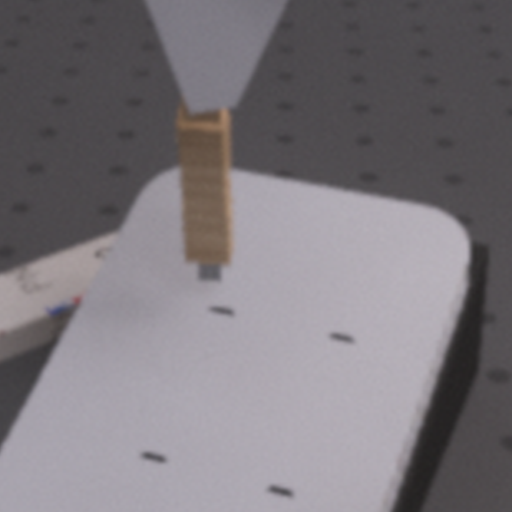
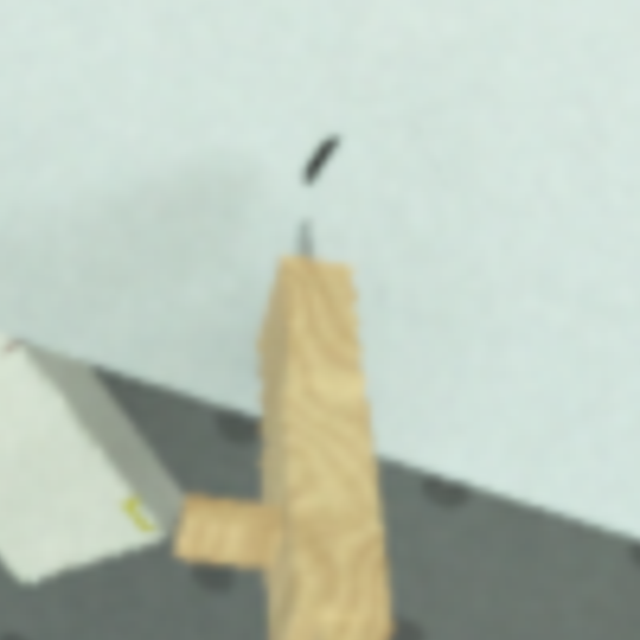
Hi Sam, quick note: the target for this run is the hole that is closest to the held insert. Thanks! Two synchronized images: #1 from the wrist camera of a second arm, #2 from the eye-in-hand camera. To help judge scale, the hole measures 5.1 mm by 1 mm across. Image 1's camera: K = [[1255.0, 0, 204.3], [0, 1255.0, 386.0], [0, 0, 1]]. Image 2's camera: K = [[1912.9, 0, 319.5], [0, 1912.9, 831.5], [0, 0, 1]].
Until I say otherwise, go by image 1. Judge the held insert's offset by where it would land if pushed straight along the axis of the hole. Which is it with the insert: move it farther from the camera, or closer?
Move it closer to the camera, 2.0 mm.

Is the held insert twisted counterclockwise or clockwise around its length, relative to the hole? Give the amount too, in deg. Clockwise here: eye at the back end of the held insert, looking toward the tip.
Hard to tell from this view: somewhere between 7 degrees counterclockwise and 39 degrees counterclockwise. I'd look again from closer, or from another side.

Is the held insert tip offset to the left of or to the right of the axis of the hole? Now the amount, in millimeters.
Left, 1.1 mm

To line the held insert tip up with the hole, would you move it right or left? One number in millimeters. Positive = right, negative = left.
+1.1
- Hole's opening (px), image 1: (222, 310)
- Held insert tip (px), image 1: (210, 279)
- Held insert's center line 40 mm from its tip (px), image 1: (203, 128)
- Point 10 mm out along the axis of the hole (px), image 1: (216, 278)
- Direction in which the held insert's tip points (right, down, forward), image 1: [0.04, 0.58, 0.81]
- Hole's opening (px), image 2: (319, 159)
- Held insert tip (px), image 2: (299, 240)
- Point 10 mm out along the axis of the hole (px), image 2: (326, 248)
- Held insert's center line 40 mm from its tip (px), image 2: (329, 624)
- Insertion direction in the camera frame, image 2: [-0.05, -0.87, 0.49]
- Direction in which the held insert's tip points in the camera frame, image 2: [-0.06, -0.82, 0.57]
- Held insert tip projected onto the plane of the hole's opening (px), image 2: (294, 171)
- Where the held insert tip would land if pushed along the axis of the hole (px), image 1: (215, 304)

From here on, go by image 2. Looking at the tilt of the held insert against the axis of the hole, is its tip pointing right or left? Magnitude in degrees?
Left, 1 degree
